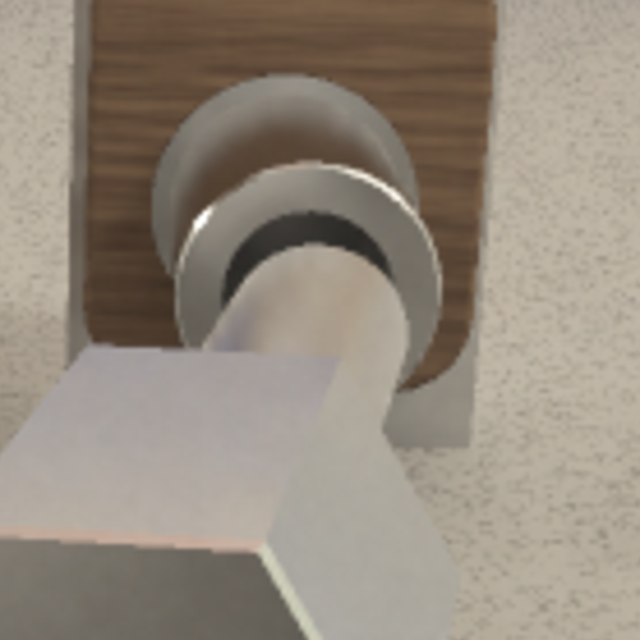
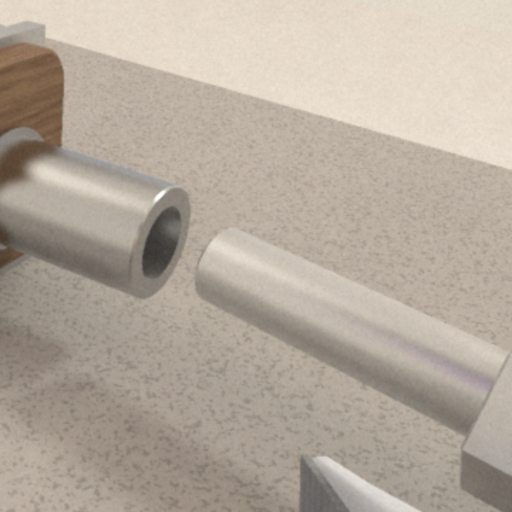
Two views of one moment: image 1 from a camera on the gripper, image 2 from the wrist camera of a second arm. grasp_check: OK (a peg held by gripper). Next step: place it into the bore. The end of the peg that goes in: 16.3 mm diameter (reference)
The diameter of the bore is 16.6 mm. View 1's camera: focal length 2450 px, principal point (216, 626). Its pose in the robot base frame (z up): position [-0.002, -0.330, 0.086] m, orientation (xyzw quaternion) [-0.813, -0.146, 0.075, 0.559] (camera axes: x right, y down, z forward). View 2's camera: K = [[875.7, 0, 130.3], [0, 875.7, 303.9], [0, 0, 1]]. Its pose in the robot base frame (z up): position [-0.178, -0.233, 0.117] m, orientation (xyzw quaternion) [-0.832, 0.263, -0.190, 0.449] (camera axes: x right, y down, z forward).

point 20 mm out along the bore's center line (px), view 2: (245, 273)
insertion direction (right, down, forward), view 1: [-0.03, -0.37, 0.93]
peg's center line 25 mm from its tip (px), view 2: (318, 312)
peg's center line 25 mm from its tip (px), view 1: (282, 407)
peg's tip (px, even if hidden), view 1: (318, 331)
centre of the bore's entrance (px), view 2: (162, 243)
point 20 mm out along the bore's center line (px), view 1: (323, 350)
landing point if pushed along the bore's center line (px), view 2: (162, 243)
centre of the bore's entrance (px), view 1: (308, 296)
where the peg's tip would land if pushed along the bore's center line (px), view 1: (309, 296)
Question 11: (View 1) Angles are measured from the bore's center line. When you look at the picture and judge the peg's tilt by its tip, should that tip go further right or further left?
The tip should go further left.
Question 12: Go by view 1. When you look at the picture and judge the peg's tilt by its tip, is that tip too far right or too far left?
The tip is too far right.
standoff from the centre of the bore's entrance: 13 mm
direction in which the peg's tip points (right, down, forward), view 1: [0.15, -0.36, 0.92]
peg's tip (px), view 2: (216, 262)
